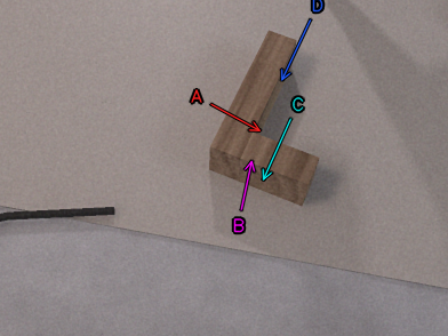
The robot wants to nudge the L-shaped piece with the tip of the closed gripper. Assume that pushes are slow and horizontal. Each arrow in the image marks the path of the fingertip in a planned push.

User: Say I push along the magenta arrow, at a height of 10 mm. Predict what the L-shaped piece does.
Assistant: It slides along with almost no turn.

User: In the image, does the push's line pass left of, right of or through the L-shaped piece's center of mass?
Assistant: Through it

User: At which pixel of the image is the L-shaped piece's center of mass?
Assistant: (260, 123)

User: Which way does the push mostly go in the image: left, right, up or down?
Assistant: up

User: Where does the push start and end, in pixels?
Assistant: From (241, 209) to (251, 161)
